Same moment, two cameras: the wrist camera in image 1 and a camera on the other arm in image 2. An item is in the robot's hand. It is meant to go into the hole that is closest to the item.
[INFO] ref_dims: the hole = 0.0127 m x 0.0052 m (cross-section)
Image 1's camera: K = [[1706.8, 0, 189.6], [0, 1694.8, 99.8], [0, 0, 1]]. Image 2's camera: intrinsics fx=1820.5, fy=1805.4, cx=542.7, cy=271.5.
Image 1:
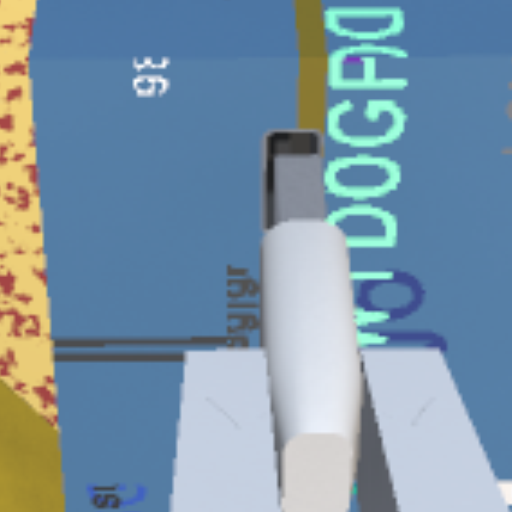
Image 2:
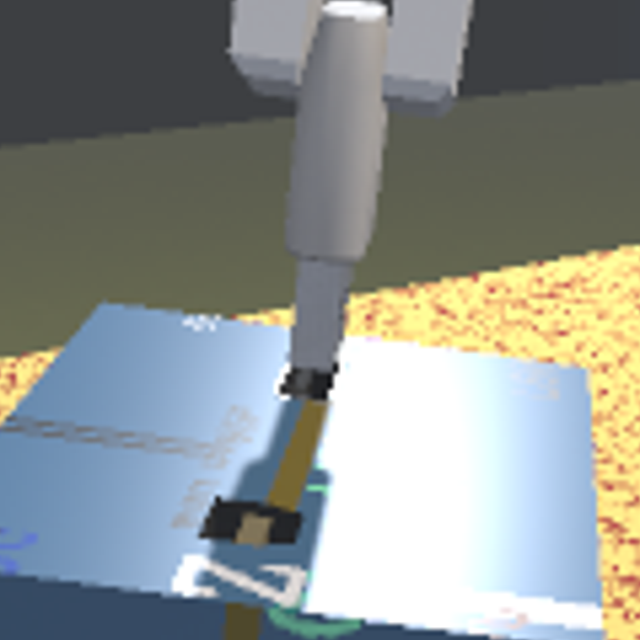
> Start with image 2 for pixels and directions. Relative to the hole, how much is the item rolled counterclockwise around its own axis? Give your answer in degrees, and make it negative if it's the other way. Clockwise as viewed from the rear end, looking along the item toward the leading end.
0

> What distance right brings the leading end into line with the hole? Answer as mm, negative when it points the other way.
0
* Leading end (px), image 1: (296,201)
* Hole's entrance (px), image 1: (291,183)
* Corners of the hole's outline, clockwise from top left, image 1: (266,133), (319,132), (315,231), (264,231)
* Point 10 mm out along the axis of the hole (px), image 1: (296,248)
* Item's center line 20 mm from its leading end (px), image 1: (306,342)
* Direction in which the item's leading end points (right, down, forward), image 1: [0.00, -0.59, 0.81]
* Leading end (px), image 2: (316,351)
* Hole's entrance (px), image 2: (310,377)
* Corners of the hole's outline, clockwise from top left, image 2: (294,355), (342,361), (328,401), (276,394)
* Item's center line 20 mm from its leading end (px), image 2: (337,166)
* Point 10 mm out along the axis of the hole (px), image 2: (320,287)
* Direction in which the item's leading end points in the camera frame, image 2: [-0.14, 0.95, 0.27]
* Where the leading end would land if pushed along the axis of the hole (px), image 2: (313,377)
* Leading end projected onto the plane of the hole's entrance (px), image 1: (294,182)

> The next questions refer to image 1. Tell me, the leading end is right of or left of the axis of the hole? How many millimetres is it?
0 mm
